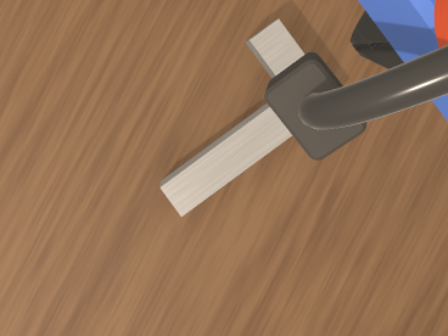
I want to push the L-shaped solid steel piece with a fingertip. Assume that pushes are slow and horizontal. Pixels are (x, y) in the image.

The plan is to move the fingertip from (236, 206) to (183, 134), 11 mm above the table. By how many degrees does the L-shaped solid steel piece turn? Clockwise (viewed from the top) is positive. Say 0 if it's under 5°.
34
